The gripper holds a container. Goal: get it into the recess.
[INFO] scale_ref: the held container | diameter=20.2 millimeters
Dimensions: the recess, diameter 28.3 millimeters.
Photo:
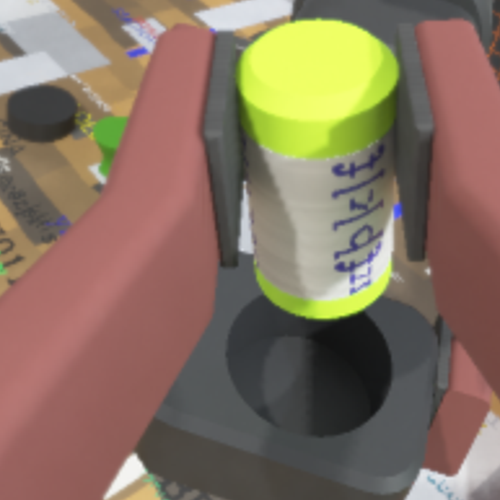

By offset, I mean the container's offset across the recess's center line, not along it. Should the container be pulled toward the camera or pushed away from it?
pushed

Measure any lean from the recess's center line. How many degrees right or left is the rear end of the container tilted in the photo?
13° left.

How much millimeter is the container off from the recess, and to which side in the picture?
2.1 mm to the left

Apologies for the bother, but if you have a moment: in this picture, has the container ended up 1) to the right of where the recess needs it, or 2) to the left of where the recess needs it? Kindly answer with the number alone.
2

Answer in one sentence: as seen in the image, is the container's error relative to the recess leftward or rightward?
Its error is leftward.
